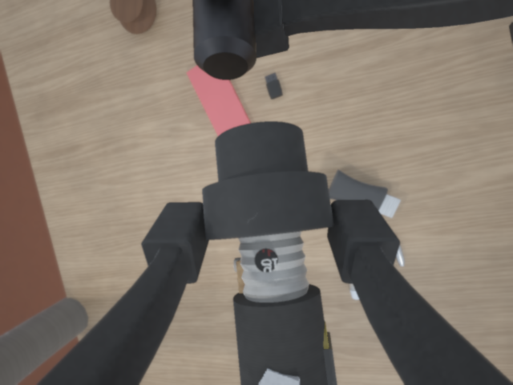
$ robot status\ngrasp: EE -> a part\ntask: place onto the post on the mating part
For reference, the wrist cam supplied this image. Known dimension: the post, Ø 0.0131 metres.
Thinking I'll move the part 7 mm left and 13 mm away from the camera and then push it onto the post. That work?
No. That move goes the wrong way. Tilt the part's rear end 3° left, pivoting on its leading end. Move the part 7 mm left and 13 mm toward the camera. Then slide it straight on.
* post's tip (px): [225, 67]
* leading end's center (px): [258, 138]
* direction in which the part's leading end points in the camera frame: [-0.11, -0.99, 0.13]
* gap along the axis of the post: 11 mm
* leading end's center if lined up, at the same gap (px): [227, 118]
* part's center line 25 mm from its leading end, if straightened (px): [264, 239]
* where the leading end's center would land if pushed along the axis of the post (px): [256, 97]
